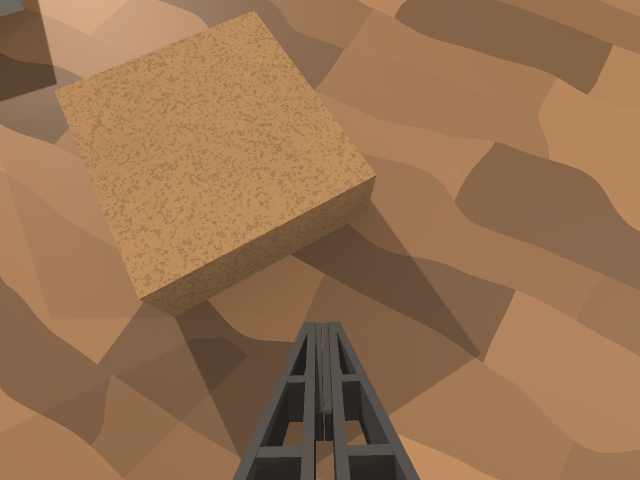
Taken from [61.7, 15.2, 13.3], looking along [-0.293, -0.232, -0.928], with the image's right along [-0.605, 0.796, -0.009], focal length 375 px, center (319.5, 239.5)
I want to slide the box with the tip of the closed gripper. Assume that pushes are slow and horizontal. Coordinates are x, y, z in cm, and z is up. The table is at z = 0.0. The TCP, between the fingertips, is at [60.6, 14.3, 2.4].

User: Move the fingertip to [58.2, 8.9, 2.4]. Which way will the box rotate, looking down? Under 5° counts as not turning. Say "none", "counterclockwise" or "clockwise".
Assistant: none

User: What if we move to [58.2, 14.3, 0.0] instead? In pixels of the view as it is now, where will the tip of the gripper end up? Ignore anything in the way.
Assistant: [360, 291]
